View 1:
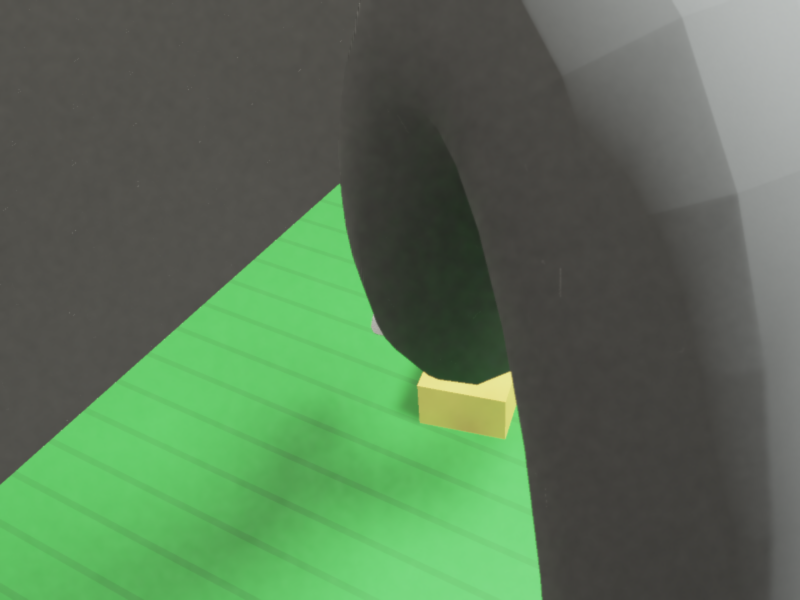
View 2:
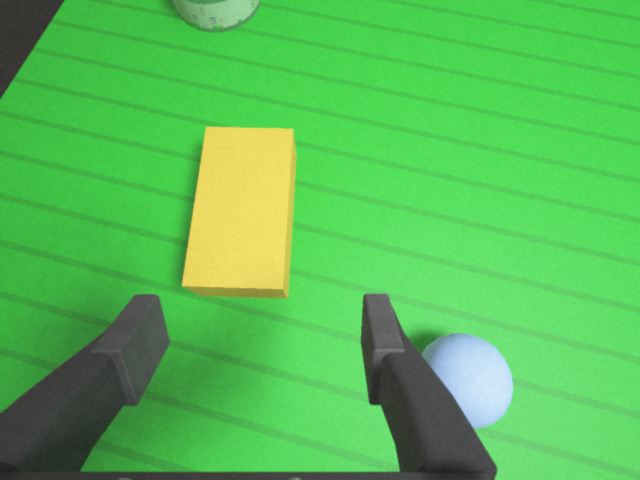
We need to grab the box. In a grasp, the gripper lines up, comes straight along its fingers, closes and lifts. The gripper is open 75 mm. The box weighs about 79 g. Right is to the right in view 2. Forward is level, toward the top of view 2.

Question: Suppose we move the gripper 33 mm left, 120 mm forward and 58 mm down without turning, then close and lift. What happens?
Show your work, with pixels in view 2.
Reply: Open fingertips: (176, 138) and (294, 137)
Their height above the table: 75 mm
Way in: clear.
Between the pads: nothing. They close 40 mm to the side of it.
Answer: The fingers miss it, and close on air.

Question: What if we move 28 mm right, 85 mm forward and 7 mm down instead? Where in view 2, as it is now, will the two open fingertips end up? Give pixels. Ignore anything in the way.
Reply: (254, 138) and (412, 137)

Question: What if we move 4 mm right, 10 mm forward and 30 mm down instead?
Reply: (203, 305) and (363, 304)

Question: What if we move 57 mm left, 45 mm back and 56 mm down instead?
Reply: (84, 426) and (237, 426)

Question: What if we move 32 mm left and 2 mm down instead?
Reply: (86, 320) and (278, 319)
